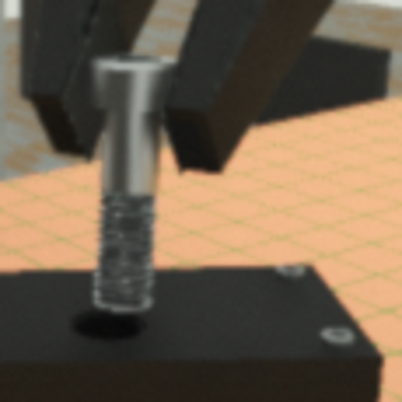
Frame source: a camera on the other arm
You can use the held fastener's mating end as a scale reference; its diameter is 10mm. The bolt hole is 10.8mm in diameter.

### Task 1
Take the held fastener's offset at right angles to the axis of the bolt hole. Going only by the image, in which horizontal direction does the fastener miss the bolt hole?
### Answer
Rightward
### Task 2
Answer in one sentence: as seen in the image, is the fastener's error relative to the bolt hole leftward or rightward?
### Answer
Its error is rightward.
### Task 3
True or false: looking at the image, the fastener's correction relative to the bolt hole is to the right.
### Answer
False
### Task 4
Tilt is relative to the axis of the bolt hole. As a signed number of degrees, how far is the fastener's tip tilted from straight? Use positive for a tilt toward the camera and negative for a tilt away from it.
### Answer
+6.0°
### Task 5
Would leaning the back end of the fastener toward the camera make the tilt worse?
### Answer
No
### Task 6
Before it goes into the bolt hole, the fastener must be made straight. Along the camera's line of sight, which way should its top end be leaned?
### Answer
Toward the camera
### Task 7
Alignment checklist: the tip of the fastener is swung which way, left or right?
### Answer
left
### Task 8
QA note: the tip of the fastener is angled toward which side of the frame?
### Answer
Left
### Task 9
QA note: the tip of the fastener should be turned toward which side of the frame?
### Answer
Right
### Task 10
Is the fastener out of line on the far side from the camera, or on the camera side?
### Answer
On the far side from the camera, 5.2 mm.
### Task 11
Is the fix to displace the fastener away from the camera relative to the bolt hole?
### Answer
No
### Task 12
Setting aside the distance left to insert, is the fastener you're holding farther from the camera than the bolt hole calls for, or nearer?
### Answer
Farther
